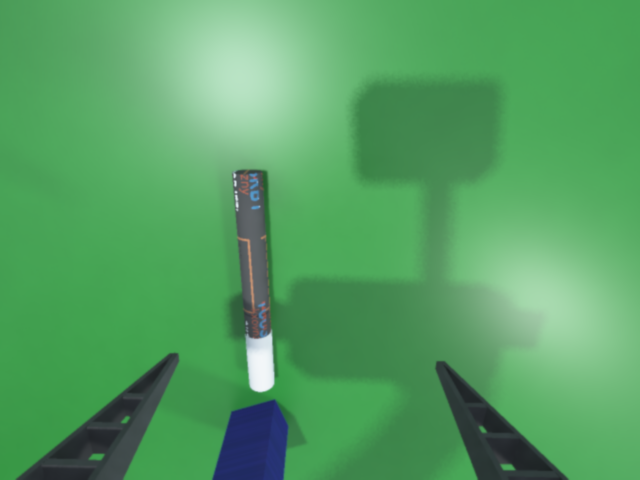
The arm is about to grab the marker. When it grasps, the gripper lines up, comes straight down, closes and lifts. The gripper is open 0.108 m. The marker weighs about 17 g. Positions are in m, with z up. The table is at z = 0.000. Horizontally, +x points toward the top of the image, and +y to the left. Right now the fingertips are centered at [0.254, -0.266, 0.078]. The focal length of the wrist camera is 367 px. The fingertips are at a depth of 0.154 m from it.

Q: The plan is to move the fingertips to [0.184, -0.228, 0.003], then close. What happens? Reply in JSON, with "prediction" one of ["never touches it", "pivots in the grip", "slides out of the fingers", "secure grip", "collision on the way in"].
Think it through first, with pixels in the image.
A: Open fingertips: [176, 371] and [336, 376]
Their height above the table: 0.003 m
Way in: clear.
The fingers overlap it by 0.013 m from their tips.
Width at the pads: 0.015 m
Once gripped, the pads press on it head-on.
Weight: about 17 g
Center of mass: [255, 289], 0.067 m horizontally from the middle of where it's gripped
The pads can hold that.
Answer: {"prediction": "secure grip"}
